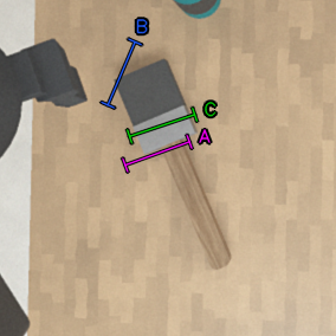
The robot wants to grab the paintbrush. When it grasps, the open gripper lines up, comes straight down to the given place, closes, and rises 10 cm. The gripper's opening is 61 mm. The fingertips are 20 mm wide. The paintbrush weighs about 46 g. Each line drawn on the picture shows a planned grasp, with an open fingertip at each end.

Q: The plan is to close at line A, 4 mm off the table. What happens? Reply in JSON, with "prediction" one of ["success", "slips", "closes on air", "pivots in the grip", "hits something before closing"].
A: {"prediction": "hits something before closing"}
